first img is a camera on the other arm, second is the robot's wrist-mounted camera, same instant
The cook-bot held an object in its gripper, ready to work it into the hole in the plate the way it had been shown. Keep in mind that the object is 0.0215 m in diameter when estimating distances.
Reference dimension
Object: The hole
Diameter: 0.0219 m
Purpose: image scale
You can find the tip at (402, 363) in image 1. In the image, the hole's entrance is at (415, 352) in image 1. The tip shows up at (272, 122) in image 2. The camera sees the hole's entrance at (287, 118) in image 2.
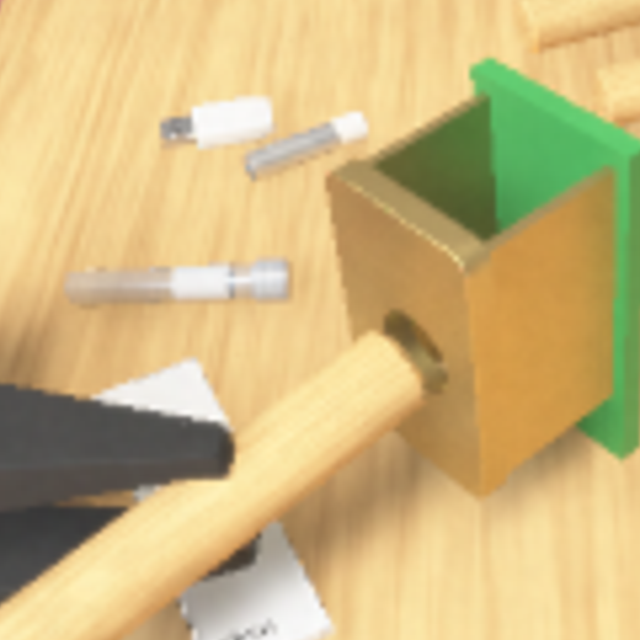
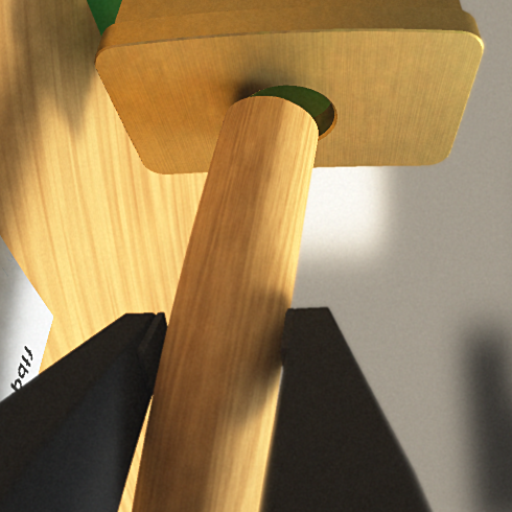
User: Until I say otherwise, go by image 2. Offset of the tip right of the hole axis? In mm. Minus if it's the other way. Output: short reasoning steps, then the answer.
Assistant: Tip at (272, 122), hole at (287, 118)
Gap along the axis ≈ 2.6 mm
Pushed straight in, it lands at (272, 113)
Its miss has a component of 15.0 px left
Scale that way ≈ 4.34 px/mm
Offset = 15.0 / 4.34 = 3.5 mm
=> -3.5

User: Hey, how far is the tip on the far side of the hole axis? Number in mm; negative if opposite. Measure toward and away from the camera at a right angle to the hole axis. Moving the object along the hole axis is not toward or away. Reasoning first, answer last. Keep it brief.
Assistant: Image 2: tip at (272, 122), hole at (287, 118)
Image 1: tip at (402, 363), hole at (415, 352)
Let g be the gap along the axis, d the offset away from image 2's camera, and s the offset to the right in image 2
s ≈ -3.4 mm
In image 2 it looks 0.9 mm out along the axis: 0.78 g + 0.62 d + 0.01 s = 0.9
In image 1 it looks 4.0 mm out along the axis: 0.91 g - 0.23 d - 0.34 s = 4.0
Solving: g = 2.7 mm, d = -1.8 mm
=> -1.8

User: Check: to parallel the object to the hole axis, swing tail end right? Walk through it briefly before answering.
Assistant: Tip at (272, 122)
50 mm back along its center line: (226, 333)
If it were straight, that would be at (269, 340)
The difference has a component of 41.9 px left
At about 5.43 px/mm, that's 41.9 / 5.43 = 7.7 mm
Its tail end leans asin(7.7 / 50) = 9° that way, so its tip points right
=> yes
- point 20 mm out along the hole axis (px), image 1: (349, 396)
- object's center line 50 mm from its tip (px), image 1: (232, 492)
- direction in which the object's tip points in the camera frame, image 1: [0.75, -0.58, 0.32]
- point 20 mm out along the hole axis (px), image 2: (286, 192)
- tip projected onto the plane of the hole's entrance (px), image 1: (410, 357)

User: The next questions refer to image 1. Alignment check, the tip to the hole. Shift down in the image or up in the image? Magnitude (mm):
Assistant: up, 0.5 mm
